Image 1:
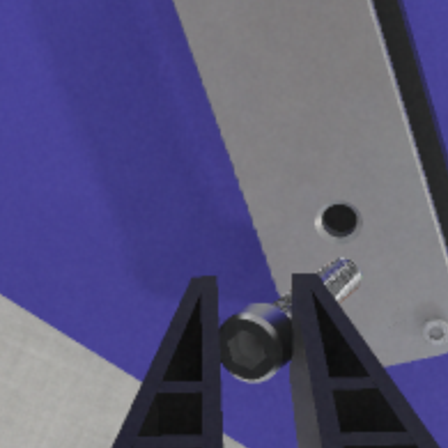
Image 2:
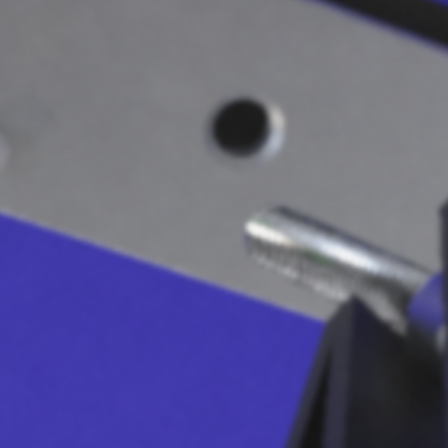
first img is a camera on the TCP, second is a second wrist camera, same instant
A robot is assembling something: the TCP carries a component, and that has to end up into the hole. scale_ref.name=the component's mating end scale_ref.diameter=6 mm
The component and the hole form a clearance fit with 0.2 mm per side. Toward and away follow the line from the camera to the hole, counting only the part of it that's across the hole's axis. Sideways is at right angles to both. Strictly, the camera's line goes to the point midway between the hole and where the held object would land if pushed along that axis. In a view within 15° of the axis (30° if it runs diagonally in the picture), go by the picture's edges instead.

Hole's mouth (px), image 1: [338, 222]
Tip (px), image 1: [344, 274]
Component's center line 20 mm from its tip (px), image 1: [298, 310]
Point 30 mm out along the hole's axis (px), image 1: [320, 291]
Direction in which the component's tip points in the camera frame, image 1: [0.48, -0.27, 0.83]
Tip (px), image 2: [272, 235]
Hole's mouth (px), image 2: [244, 130]
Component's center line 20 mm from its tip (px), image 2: [377, 287]
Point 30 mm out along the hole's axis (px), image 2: [303, 226]
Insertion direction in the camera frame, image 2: [-0.22, -0.11, 0.97]
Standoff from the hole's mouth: 24.3 mm
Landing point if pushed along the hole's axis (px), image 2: [228, 156]
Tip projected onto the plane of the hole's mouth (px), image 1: [356, 220]
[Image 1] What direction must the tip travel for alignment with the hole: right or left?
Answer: Left
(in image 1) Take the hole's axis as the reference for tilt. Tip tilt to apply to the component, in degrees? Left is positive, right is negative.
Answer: +15°
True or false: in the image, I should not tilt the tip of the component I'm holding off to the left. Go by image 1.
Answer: False
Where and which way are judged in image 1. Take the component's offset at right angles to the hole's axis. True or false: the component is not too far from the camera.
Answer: True
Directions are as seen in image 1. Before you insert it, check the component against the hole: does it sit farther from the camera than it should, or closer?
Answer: Closer
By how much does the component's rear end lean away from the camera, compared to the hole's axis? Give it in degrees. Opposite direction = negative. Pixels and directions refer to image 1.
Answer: -5
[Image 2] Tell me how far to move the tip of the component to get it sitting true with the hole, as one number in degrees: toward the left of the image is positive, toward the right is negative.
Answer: -16°
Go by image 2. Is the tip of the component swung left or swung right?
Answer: It's swung left.
